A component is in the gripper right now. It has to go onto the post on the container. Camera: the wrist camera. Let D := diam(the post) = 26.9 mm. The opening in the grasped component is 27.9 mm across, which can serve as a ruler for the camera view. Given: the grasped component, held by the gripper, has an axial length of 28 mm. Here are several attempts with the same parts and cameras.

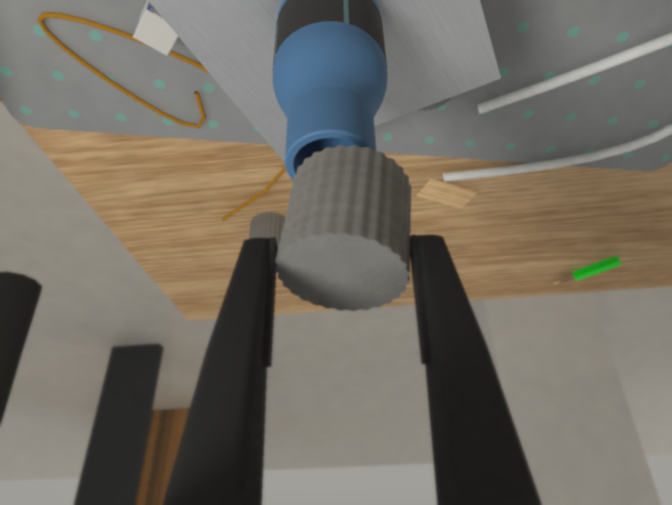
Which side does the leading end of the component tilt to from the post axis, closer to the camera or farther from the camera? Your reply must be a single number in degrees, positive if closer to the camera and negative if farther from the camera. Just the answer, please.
-4.0
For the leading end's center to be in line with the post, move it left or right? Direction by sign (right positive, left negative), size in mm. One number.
-5.7
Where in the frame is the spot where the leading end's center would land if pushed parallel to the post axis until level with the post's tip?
(350, 157)

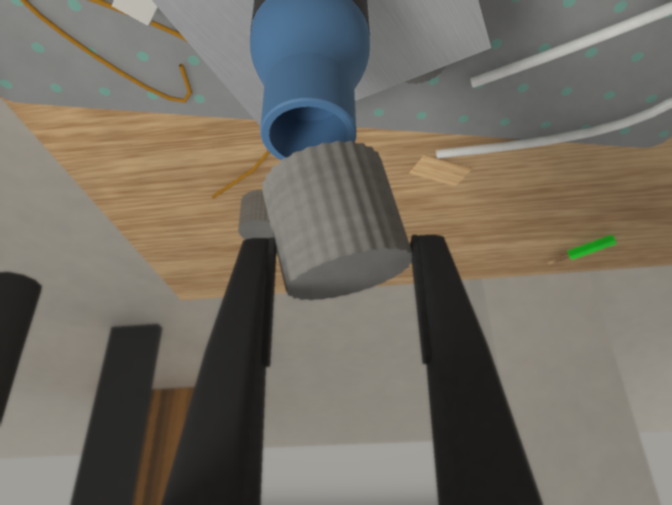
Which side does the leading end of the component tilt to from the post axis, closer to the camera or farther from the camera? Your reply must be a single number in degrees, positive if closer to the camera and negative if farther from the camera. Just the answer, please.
10.0
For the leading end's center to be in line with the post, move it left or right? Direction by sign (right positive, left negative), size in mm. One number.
-3.8
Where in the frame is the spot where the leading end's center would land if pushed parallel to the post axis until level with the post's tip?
(322, 134)

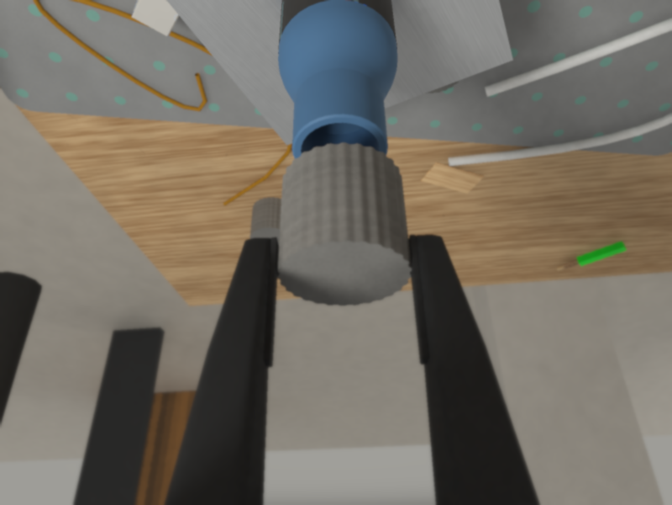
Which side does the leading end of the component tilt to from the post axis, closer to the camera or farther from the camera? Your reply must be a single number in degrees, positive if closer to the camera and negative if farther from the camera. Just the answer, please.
0.0
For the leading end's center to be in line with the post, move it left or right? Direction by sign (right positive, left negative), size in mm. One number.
-0.3
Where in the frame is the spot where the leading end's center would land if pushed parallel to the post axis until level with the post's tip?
(341, 152)

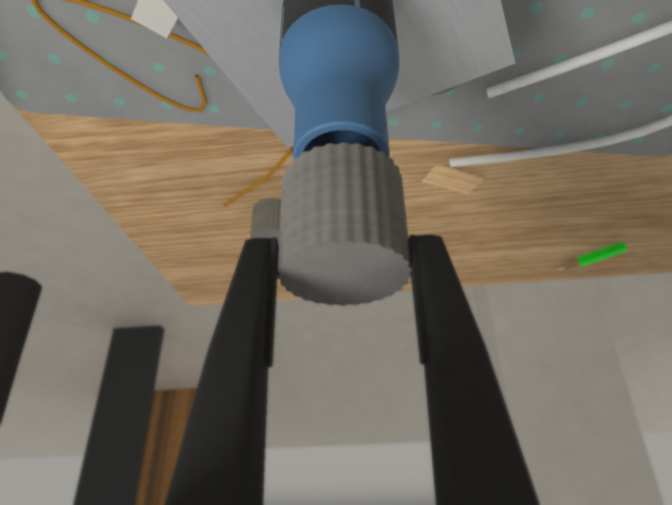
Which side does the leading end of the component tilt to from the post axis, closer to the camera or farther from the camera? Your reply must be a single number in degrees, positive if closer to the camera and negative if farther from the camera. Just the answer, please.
0.0
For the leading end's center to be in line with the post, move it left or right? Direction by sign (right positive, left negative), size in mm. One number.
0.0
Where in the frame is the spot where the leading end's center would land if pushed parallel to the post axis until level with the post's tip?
(341, 158)

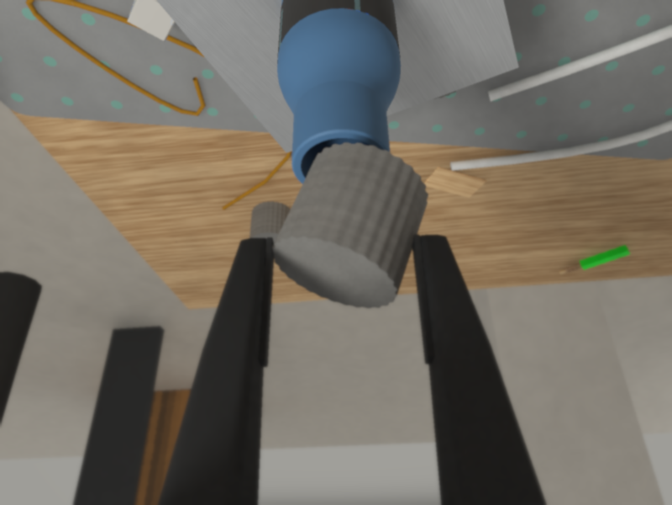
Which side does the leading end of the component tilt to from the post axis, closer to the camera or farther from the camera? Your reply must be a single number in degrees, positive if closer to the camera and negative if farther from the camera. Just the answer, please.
1.2
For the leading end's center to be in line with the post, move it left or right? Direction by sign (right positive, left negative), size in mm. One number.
-7.2
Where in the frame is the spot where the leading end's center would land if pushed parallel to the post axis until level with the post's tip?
(368, 169)

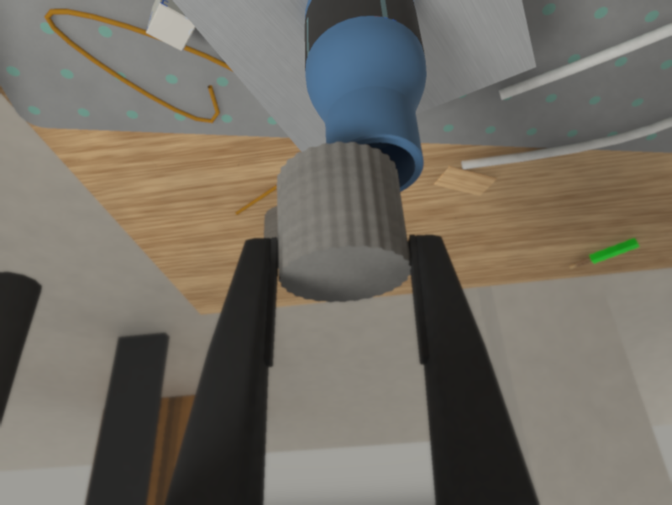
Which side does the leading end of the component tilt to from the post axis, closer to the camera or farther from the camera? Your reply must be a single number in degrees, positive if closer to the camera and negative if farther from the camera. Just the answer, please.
4.2
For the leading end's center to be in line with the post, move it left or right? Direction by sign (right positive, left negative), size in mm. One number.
10.6
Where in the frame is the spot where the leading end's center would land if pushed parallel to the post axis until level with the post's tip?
(336, 165)

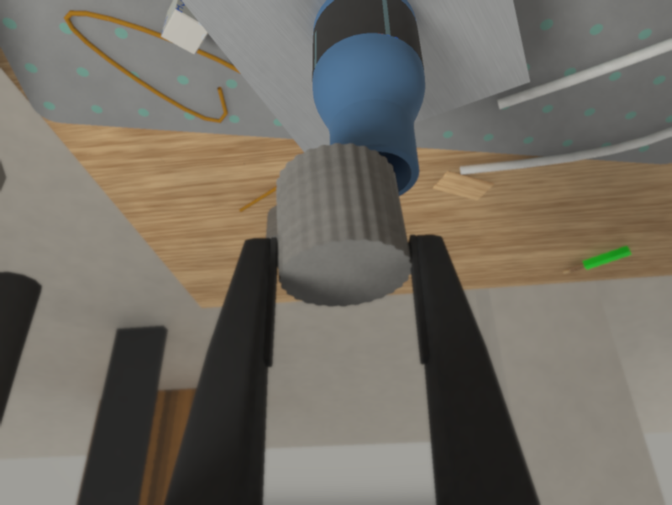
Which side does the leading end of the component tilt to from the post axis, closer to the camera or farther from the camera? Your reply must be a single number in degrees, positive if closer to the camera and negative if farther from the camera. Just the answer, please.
-0.8
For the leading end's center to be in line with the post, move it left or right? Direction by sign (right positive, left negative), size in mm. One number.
11.1
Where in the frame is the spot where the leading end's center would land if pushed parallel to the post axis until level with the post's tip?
(335, 152)

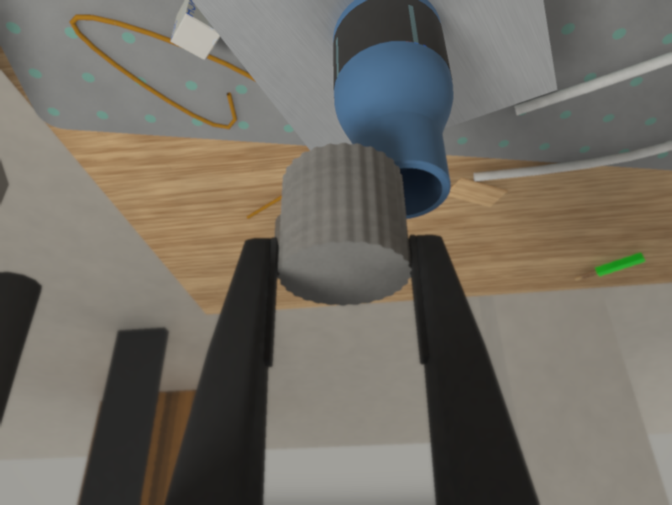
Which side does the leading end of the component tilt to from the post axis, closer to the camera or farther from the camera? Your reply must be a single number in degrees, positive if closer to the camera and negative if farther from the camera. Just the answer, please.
0.0
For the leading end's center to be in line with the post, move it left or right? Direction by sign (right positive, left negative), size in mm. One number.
16.5
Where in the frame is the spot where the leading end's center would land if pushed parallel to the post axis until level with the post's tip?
(342, 178)
